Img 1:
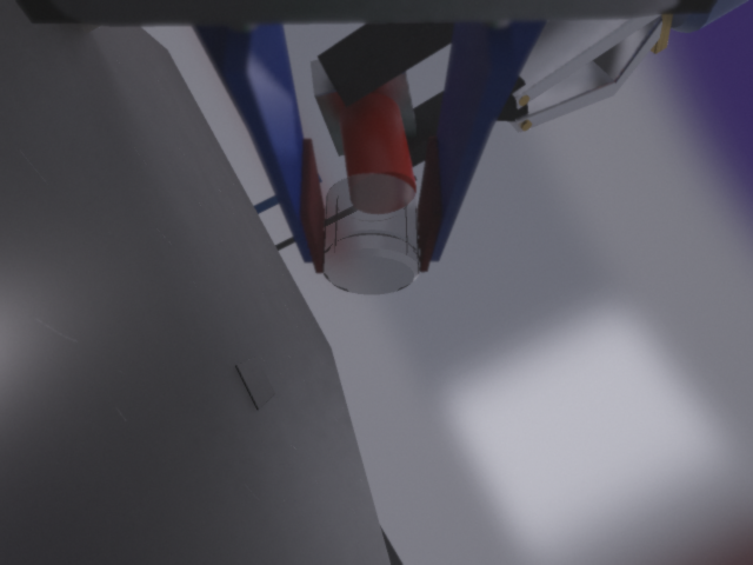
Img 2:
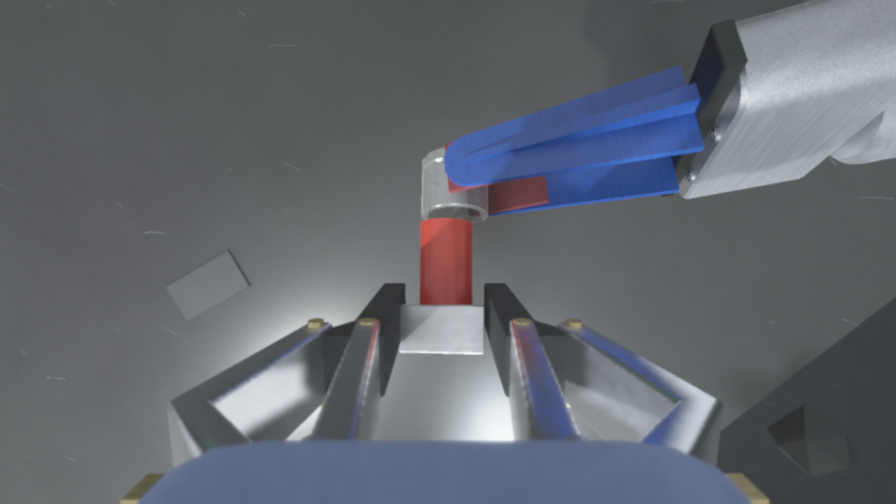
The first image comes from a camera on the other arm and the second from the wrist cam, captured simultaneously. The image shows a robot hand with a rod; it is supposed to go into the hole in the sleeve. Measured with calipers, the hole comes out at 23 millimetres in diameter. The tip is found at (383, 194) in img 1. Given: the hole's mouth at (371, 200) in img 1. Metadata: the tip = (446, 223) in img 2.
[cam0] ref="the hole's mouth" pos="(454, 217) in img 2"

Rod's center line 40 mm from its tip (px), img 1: (368, 109)
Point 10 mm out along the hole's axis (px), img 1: (371, 175)
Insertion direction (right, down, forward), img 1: [-0.01, 0.90, -0.43]
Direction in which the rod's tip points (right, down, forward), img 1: [0.13, 0.87, -0.47]
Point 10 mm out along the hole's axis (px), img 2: (454, 238)
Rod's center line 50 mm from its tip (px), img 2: (445, 339)
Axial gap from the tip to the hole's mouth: 0.41 cm
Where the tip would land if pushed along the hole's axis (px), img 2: (446, 214)
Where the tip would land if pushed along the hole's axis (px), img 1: (383, 204)

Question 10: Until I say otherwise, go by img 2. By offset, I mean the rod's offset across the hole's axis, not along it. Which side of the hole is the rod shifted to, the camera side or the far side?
The camera side, 3.1 mm.

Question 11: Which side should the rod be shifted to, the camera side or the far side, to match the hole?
The far side, 3.1 mm.

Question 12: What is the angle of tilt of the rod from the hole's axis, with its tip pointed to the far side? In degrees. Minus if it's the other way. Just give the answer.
-8

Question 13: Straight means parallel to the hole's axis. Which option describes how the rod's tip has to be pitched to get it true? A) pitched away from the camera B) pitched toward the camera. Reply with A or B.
A

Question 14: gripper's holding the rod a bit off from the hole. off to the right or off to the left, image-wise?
to the left

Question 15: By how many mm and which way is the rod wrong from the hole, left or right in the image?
3.6 mm left

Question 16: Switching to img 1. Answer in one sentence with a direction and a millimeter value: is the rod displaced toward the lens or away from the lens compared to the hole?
It is displaced 2.5 mm away from the lens.

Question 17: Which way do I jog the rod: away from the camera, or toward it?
toward
